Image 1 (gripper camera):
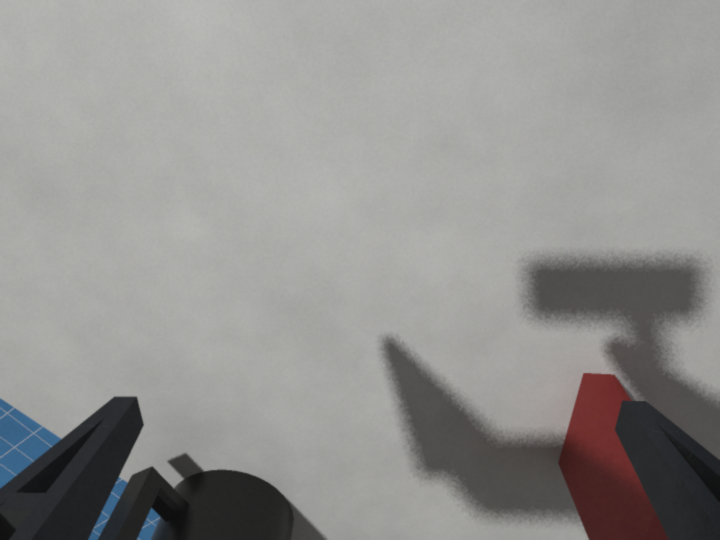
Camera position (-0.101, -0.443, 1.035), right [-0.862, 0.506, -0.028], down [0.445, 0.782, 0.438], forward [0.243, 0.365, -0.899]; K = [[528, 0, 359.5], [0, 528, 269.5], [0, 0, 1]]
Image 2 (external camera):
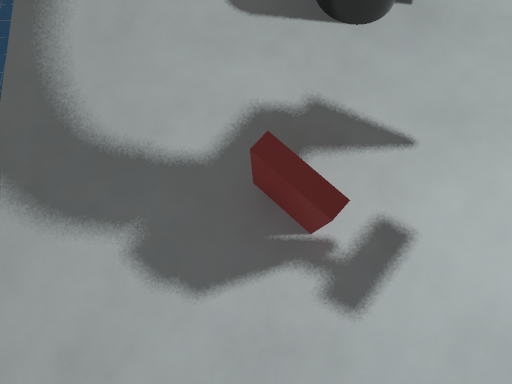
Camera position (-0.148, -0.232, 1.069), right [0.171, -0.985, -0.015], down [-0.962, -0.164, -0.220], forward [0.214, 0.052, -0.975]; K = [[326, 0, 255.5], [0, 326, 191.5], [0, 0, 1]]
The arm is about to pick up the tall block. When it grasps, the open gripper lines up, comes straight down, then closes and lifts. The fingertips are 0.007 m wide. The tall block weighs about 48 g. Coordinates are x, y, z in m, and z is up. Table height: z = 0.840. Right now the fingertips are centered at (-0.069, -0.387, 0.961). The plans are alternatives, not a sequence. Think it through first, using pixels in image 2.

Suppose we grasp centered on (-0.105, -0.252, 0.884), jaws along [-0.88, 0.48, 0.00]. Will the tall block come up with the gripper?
Open fingertips: (261, 255) and (349, 140)
Their height above the table: 0.044 m
Way in: clear.
The fingers overlap it by 0.026 m from their tips.
Width at the pads: 0.014 m
Once gripped, the pads press on it head-on.
Weight: about 48 g
Center of mass: (292, 189), 0.009 m horizontally from the middle of where it's gripped
The pads can hold that.
Answer: Yes

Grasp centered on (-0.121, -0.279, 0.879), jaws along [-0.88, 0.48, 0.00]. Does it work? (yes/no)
Open fingertips: (304, 293) and (390, 177)
Their height above the table: 0.039 m
Way in: clear.
Between the pads: nothing. They close 0.010 m to the side of it.
Answer: no

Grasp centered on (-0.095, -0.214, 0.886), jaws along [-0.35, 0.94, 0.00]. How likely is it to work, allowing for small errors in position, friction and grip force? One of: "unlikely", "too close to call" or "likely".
Open fingertips: (172, 182) and (317, 155)
Their height above the table: 0.046 m
Way in: clear.
The fingers overlap it by 0.024 m from their tips.
They only catch its edge, so the first finger pushes it aside.
Answer: unlikely
